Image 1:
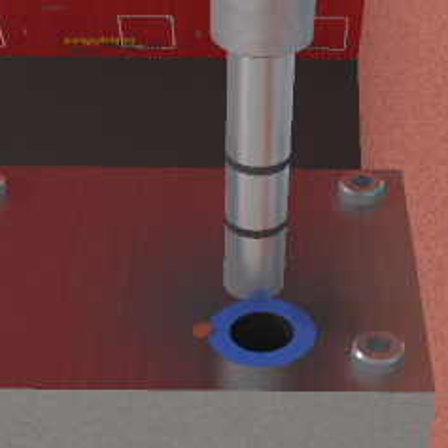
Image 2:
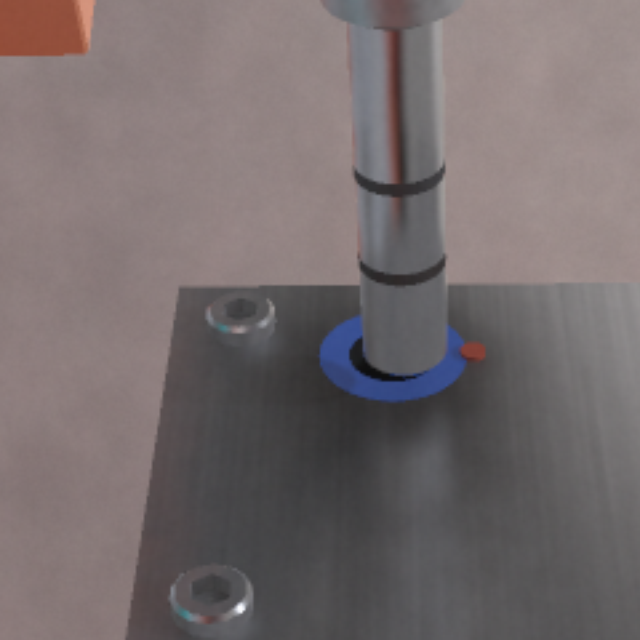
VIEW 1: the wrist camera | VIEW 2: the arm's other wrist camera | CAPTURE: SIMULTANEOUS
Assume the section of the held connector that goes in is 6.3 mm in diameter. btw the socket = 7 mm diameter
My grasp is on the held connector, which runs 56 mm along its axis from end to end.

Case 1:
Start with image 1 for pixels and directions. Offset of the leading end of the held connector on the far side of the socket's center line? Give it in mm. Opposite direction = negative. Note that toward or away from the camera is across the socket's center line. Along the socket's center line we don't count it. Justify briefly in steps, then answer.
Image 1: tip at (253, 289), socket at (261, 332)
Image 2: tip at (405, 358), socket at (393, 354)
Let g be the gap along the axis, d the offset away from image 1's camera, and s the offset to the right in image 1
s ≈ -0.9 mm
In image 1 it looks 4.6 mm out along the axis: 0.77 g + 0.63 d = 4.6
In image 2 it looks -0.3 mm out along the axis: 0.79 g - 0.61 d = -0.3
Solving: g = 2.7 mm, d = 4.0 mm
=> 4.0

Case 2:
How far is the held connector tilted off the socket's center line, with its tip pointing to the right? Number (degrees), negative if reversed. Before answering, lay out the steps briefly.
Tip at (253, 289)
30 mm back along its center line: (261, 33)
If it were straight, that would be at (254, 33)
The difference has a component of 7.3 px to the right
At about 10.79 px/mm, that's 7.3 / 10.79 = 0.7 mm
Its tail end leans asin(0.7 / 30) = 1° that way, so its tip points to the left
=> -1

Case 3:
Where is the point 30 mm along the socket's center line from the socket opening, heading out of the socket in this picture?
(264, 79)

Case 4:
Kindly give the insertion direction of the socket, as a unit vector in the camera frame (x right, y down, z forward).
[-0.01, 0.77, 0.64]

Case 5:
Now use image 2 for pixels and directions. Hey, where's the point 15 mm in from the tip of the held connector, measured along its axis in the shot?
(399, 190)

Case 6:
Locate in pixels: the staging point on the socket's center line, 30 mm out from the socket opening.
(389, 3)

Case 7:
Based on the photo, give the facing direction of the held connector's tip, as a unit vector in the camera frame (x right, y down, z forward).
[0.03, 0.77, 0.64]

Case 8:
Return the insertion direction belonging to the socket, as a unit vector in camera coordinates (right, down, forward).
[0.01, 0.77, 0.64]

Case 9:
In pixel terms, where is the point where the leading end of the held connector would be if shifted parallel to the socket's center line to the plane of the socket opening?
(405, 386)

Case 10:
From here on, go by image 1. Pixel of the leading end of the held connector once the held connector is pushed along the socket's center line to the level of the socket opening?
(253, 309)
